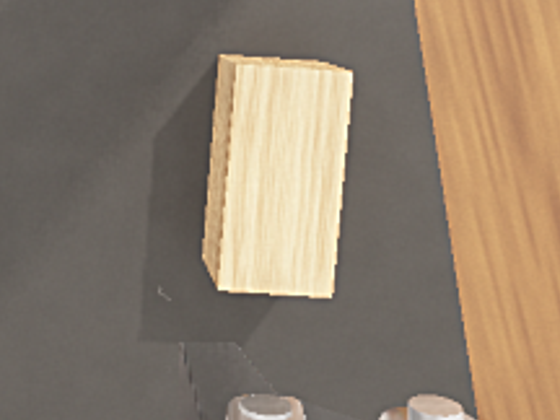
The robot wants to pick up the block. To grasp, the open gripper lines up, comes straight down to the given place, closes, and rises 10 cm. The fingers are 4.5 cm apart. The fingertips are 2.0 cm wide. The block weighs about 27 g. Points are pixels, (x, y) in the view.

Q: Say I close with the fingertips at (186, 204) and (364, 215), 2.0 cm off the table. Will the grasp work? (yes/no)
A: yes
